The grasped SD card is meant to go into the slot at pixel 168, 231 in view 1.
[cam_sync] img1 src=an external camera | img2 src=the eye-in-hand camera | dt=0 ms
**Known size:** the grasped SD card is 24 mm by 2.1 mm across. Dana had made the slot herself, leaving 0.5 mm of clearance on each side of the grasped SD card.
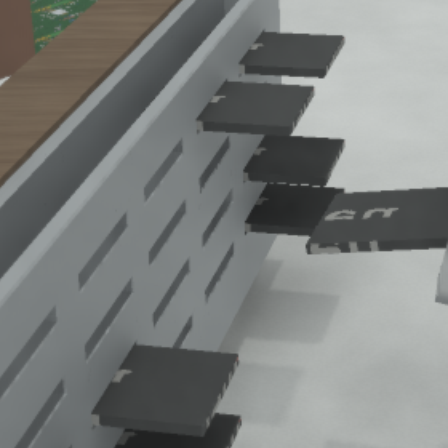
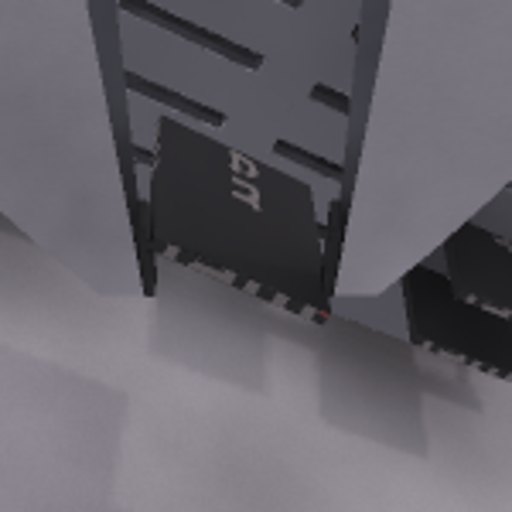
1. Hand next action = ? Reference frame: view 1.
Tilt the grasped SD card's back end 6.8° toward the bottom of the picture and 6.8° further from the camera, pivoting on its leading end. Move the grasped SD card 4.0 mm toward the bottom of the picture and 6.0 mm nearer to the camera. Then guide it straight in.
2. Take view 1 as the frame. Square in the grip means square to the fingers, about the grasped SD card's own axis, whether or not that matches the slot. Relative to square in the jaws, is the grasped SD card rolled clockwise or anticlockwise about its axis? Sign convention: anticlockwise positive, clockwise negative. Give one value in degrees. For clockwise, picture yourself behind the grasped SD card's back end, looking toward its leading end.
-28.8
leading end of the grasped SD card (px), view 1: [321, 222]
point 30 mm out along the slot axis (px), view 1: [321, 243]
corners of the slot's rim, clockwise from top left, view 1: [186, 198], [187, 212], [149, 267], [148, 253]
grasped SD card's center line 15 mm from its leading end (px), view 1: [397, 219]
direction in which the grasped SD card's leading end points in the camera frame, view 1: [-0.95, 0.05, 0.32]
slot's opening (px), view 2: [192, 33]
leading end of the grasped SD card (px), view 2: [234, 155]
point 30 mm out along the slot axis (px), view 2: [185, 147]
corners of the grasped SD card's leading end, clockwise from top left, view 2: [161, 113], [310, 184], [302, 195], [154, 126]
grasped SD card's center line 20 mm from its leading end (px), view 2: [238, 229]
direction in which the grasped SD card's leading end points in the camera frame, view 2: [-0.03, -0.55, 0.83]
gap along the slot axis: 28.6 mm
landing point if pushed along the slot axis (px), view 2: [234, 47]
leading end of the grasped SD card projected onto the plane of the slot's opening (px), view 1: [178, 212]
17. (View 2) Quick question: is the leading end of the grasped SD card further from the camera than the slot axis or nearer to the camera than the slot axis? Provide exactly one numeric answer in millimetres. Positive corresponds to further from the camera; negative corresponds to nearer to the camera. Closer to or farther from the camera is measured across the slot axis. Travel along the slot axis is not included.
2.3
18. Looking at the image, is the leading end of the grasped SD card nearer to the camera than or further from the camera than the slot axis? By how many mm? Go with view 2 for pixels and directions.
2.3 mm further
